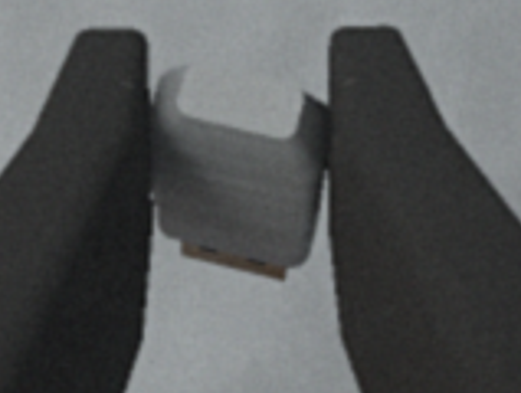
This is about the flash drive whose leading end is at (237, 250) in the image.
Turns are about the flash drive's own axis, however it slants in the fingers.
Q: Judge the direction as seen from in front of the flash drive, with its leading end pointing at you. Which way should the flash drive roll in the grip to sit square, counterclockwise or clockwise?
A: clockwise
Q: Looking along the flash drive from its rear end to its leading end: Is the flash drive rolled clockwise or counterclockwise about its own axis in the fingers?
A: clockwise
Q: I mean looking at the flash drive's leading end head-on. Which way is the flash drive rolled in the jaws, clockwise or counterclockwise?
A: counterclockwise
